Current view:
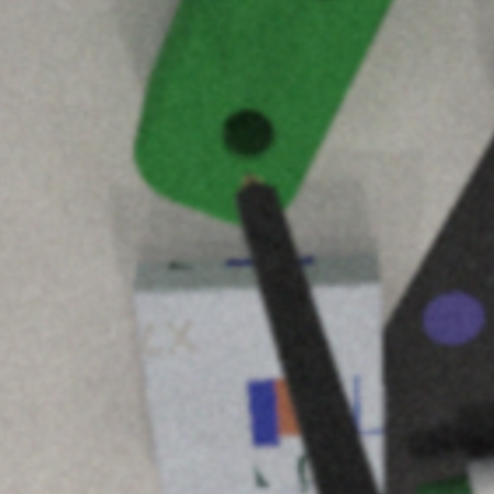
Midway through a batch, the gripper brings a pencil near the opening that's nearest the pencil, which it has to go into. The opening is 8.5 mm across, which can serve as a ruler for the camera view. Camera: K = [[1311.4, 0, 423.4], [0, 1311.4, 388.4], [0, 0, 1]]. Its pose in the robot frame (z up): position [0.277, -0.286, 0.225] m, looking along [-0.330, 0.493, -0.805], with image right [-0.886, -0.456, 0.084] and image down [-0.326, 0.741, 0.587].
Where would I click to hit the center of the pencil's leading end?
(248, 174)

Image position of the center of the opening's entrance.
(248, 134)

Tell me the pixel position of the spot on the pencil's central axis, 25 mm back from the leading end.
(271, 250)

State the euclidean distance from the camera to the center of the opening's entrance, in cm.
22.1 cm

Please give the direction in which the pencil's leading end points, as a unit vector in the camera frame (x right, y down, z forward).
[-0.24, -0.57, 0.79]

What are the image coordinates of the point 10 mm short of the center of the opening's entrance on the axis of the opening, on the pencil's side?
(246, 162)

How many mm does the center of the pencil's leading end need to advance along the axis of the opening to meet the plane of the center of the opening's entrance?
9 mm

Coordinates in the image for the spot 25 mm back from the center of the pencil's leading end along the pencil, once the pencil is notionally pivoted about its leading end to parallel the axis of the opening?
(244, 253)

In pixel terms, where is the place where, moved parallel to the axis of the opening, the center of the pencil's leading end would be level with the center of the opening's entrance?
(249, 150)

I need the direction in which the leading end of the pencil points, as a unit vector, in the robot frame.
[0.14, 0.08, -0.99]

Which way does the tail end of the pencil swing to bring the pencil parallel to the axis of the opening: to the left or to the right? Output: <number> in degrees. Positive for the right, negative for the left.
-9

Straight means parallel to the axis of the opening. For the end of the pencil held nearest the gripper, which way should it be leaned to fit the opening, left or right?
left

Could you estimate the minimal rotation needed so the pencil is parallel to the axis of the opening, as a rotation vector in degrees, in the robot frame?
[-4, 8, 0]

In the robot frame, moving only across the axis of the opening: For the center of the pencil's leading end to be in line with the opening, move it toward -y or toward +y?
-y

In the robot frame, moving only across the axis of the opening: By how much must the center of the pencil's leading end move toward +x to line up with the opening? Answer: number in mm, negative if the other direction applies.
+1

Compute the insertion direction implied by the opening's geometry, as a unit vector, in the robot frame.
[0.00, 0.00, -1.00]

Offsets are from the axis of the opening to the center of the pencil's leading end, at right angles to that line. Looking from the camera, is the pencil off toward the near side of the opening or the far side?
Far side

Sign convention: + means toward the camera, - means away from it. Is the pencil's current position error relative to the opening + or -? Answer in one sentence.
The error is -.

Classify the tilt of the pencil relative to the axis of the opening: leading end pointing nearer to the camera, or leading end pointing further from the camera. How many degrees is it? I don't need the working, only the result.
1° further
